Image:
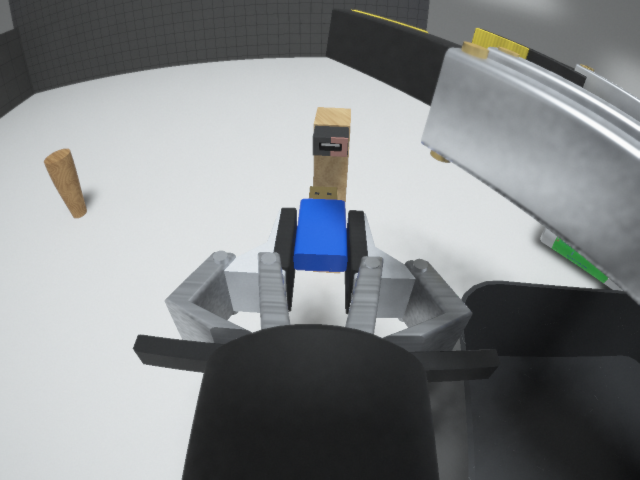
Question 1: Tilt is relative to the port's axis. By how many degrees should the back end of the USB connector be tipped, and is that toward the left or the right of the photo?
3°, toward the left.
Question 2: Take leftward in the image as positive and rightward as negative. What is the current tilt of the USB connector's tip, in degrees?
3°
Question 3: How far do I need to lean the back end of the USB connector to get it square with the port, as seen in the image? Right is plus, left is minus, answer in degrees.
-3°
